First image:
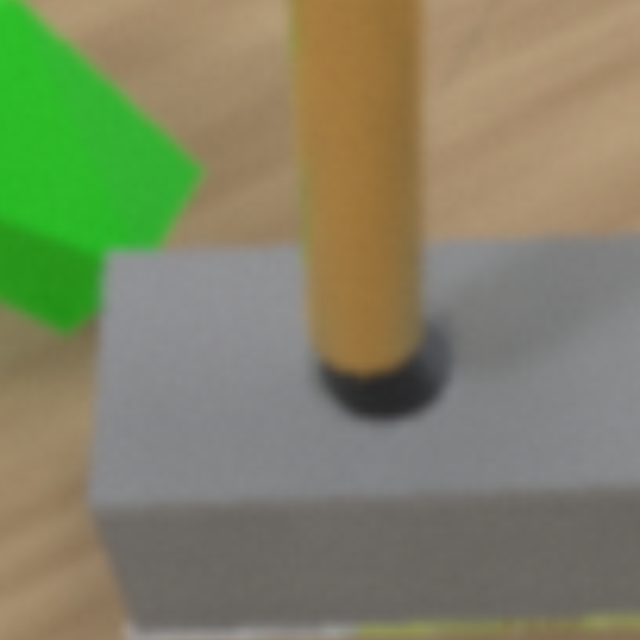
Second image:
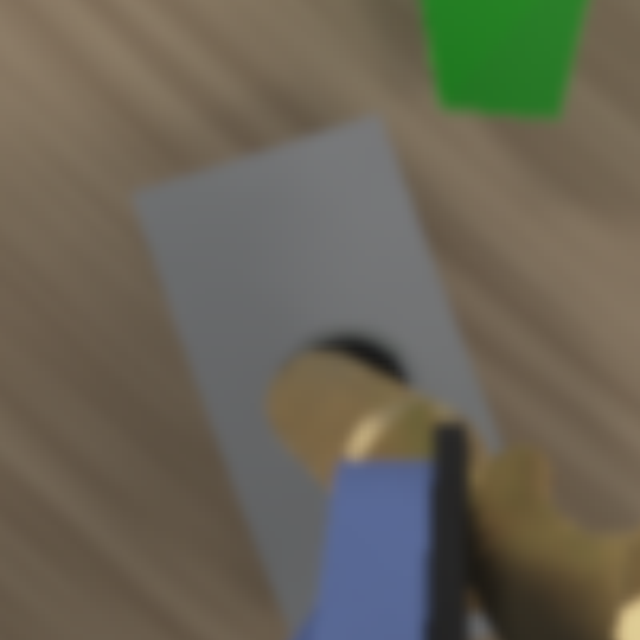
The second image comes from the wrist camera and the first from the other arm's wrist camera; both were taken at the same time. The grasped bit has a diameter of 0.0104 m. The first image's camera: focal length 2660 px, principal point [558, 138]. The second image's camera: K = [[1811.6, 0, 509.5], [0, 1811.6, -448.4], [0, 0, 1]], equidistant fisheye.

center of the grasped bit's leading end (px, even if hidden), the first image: [365, 331]
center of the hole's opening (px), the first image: [386, 357]
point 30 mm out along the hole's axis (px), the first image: [359, 178]
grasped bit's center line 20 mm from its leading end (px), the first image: [360, 183]
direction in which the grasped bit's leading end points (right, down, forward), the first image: [-0.03, 0.67, 0.74]
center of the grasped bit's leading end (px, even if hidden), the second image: [320, 403]
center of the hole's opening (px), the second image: [349, 396]
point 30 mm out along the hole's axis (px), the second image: [353, 427]
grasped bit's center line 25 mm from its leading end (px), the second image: [362, 434]
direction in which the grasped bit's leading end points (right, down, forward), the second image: [-0.24, 0.35, 0.91]
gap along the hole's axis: 9 mm
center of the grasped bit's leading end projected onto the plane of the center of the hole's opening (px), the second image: [320, 395]
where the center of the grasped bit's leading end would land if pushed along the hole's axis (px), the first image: [374, 383]

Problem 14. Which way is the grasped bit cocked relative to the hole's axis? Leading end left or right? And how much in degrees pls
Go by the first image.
4° left

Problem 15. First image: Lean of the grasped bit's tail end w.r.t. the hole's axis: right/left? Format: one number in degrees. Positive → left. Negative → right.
-4

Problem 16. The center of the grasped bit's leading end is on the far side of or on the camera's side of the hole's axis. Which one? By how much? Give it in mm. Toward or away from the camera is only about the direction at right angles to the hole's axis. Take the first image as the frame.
2 mm to the camera's side

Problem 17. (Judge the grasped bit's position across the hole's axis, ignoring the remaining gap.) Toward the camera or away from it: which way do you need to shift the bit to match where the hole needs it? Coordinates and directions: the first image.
Away

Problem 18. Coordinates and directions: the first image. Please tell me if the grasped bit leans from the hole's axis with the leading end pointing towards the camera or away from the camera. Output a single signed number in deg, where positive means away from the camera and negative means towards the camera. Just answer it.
-7

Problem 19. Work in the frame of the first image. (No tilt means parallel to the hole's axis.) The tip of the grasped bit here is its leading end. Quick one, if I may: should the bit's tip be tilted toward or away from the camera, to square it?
Away

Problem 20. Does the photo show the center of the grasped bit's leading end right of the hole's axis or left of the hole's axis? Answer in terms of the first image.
left
